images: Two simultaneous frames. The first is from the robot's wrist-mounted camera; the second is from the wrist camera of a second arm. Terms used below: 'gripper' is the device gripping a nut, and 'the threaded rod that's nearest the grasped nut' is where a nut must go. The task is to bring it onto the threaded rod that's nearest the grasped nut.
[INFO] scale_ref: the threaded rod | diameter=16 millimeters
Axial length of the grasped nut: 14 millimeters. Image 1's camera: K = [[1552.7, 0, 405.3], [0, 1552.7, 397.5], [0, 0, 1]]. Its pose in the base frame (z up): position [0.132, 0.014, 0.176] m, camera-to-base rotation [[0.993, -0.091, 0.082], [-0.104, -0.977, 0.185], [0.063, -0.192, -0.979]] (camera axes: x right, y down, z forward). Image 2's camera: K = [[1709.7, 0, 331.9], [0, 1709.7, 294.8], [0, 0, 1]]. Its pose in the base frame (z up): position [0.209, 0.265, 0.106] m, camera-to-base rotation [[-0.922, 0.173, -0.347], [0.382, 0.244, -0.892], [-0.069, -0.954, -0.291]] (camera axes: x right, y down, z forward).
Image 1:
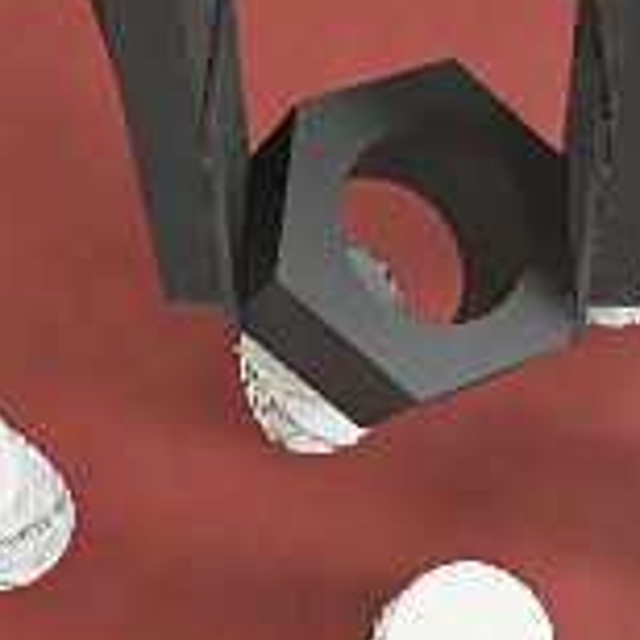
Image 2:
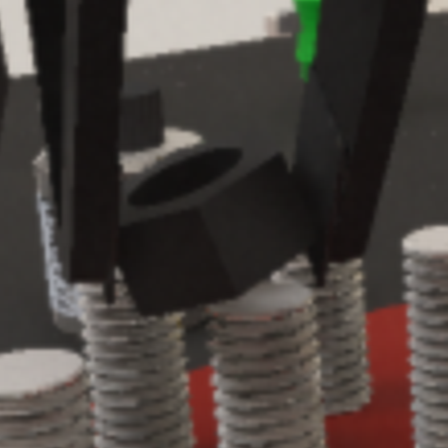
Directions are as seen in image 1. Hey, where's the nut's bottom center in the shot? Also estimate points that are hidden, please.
(376, 268)
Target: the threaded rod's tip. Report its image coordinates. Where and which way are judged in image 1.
(318, 312)
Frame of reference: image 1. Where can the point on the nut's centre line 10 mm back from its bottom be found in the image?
(420, 237)
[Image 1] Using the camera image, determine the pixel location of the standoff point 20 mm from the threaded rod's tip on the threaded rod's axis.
(320, 250)
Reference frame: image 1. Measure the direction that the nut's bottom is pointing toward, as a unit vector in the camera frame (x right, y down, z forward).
[-0.38, 0.19, 0.91]
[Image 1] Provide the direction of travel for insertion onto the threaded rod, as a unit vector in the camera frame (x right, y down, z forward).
[-0.06, 0.19, 0.98]
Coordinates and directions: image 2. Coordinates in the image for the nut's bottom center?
(224, 264)
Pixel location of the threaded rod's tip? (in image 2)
(259, 296)
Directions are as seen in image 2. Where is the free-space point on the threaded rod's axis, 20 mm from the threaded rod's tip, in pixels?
(247, 155)
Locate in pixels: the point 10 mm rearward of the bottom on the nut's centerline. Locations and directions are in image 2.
(195, 200)
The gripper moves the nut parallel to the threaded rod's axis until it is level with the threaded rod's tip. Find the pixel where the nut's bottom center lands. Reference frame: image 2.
(228, 306)
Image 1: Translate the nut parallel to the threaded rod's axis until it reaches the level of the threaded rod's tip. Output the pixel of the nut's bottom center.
(373, 286)
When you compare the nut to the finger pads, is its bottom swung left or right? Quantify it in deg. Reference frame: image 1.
left, 22 degrees
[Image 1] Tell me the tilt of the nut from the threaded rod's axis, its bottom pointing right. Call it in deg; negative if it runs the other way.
-18
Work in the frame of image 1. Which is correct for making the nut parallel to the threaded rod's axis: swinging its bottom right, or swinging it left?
right
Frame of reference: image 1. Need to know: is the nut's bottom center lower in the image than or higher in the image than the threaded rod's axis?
higher
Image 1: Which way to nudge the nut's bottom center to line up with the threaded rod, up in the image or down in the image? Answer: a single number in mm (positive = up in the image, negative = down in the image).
-2.5
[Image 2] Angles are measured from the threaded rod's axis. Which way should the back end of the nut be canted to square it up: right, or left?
It should be canted right.
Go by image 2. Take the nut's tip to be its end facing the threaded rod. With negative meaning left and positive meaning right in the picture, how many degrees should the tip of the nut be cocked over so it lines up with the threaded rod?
-18°
